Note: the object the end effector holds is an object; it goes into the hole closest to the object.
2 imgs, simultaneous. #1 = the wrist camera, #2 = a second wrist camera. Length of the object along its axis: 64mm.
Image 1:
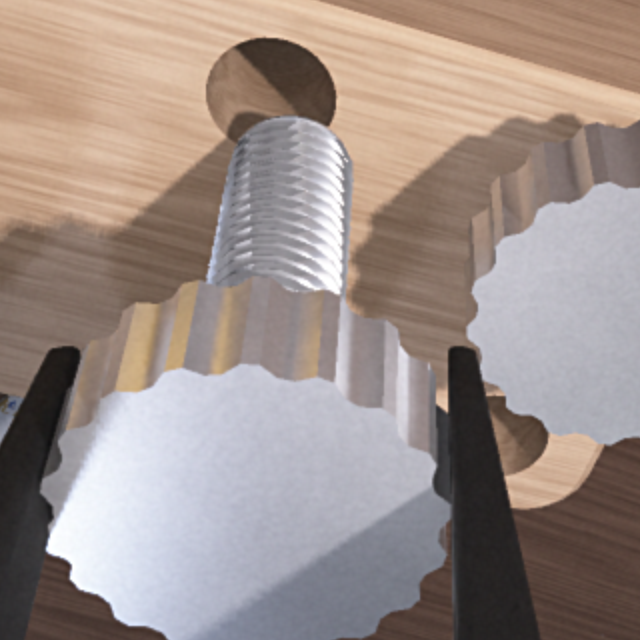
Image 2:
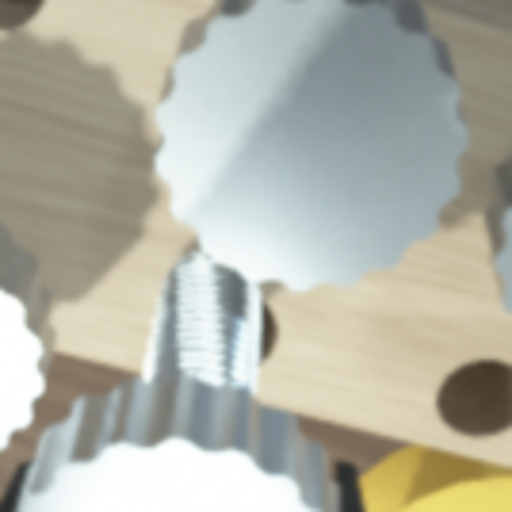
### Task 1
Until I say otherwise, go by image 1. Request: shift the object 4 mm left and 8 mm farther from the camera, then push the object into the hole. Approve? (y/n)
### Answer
No. That move goes the wrong way. Move the object 4 mm left and 8 mm closer to the camera. Then slide it straight in.
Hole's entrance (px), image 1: [271, 97]
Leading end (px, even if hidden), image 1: [291, 167]
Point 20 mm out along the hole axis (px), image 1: [258, 182]
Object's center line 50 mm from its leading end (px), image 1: [259, 424]
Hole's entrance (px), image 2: [229, 331]
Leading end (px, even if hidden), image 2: [211, 294]
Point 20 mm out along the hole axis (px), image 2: [222, 401]
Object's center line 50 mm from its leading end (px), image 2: [185, 495]
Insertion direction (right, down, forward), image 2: [0.00, -0.64, 0.77]
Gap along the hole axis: 3 mm
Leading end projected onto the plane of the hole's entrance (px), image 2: [212, 286]
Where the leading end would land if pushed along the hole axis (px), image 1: [293, 156]

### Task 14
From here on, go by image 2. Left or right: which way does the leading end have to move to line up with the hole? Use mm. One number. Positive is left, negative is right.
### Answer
-4
